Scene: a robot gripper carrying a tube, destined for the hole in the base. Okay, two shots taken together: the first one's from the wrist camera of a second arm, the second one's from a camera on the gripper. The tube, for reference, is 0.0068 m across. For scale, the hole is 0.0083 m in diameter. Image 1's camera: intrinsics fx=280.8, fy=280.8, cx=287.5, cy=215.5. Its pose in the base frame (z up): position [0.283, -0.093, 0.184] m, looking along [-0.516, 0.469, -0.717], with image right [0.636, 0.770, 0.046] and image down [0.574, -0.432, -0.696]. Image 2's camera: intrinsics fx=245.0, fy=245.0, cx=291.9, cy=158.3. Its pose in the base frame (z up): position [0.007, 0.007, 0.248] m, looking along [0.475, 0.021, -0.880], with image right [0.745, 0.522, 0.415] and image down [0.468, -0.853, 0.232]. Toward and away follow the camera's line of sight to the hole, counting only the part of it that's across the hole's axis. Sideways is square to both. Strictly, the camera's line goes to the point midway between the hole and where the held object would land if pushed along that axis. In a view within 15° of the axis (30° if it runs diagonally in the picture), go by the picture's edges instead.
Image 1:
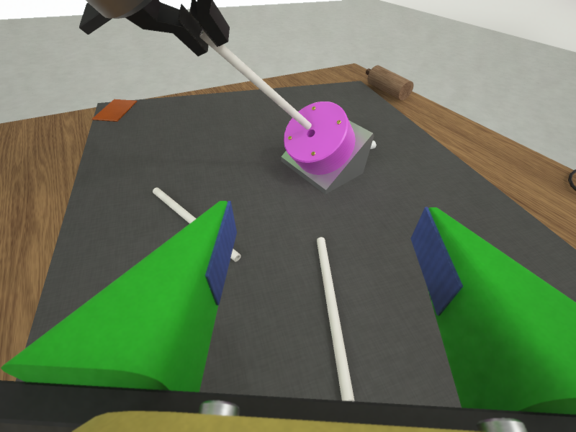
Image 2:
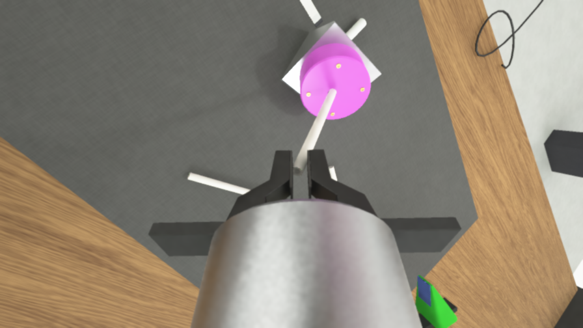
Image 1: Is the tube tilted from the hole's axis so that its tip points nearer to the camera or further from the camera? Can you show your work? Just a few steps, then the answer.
If it were straight, the tube would be seen about 41° from end-on
It's seen about 56° from end-on
Its tail end leans 56 - 41 = 15° further from the camera, so its tip points nearer to the camera
So: nearer

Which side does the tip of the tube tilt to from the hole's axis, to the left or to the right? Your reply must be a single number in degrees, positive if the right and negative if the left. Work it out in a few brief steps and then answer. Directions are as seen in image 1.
Tip at [308, 126]
50 mm back along its center line: [270, 92]
If it were straight, that would be at [284, 91]
The difference has a component of 12.7 px to the left
At about 1.28 px/mm, that's 12.7 / 1.28 = 9.9 mm
Its tail end leans asin(9.9 / 50) = 11° that way, so its tip points to the right
So: +11
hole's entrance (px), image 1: [310, 133]
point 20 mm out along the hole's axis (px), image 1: [302, 121]
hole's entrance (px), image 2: [331, 93]
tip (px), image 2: [332, 92]
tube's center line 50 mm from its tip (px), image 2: [321, 117]
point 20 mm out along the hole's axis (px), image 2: [334, 105]
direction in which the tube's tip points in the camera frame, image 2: [0.30, -0.59, 0.75]
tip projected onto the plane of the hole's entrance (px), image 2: [332, 89]
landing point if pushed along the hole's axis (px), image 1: [310, 129]

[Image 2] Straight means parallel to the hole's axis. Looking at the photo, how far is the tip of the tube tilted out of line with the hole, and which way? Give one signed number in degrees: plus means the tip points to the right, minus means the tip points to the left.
14°

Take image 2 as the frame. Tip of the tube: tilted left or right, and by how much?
Right by 14°

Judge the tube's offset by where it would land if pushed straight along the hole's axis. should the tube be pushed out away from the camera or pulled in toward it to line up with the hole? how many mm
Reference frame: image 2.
pushed out away from the camera, 4.3 mm

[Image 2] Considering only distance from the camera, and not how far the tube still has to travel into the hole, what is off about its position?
It is too close to the camera
